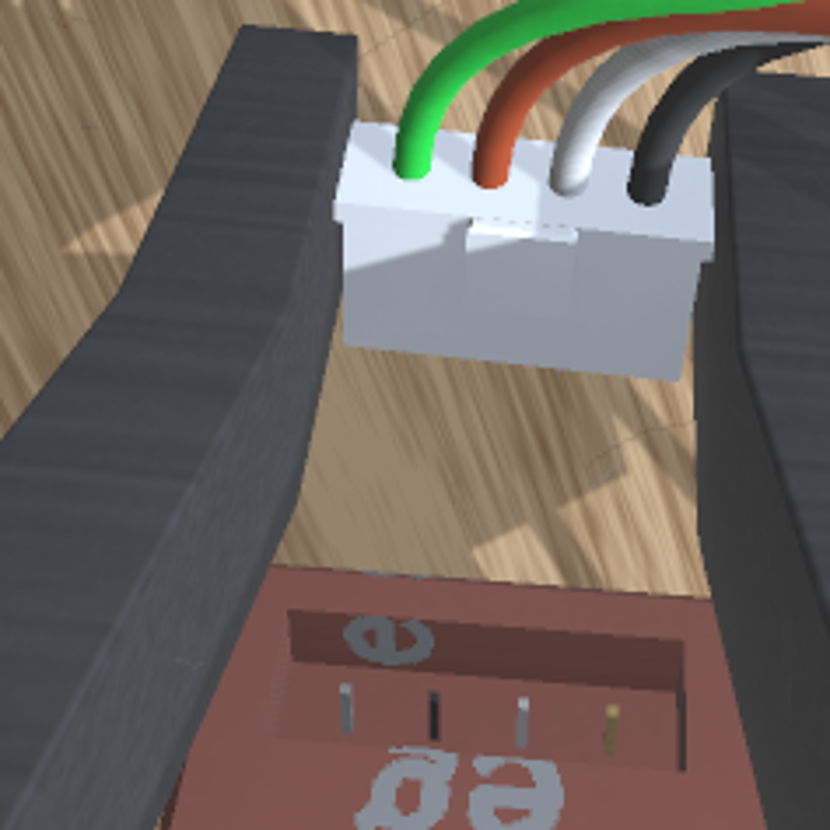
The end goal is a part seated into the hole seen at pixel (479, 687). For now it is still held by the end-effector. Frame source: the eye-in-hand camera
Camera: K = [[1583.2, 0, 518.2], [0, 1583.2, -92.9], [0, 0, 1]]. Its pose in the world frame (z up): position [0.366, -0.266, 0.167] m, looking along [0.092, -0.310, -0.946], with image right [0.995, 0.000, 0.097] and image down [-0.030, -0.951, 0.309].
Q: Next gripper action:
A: Shift the part 1.8 mm left and 30.4 mm to the near side. Then push it straight in.
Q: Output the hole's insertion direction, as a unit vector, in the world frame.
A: [0.00, -0.96, -0.28]
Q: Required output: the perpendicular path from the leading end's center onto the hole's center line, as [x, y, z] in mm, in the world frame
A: [-5.1, -8.4, 28.8]
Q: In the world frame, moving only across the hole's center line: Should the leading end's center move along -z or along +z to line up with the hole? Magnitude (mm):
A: 28.8 mm +z
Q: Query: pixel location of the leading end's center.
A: (515, 325)
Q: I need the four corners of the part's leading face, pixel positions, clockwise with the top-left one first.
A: (361, 268), (679, 303), (679, 384), (343, 347)
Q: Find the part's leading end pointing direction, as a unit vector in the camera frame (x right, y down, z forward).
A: [-0.06, 0.82, 0.56]
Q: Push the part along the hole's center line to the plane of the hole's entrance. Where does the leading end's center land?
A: (515, 330)
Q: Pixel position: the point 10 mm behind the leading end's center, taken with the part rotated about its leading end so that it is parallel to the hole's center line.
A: (518, 238)
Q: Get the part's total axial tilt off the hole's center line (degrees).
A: 2.0
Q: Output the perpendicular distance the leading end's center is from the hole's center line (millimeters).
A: 30.5
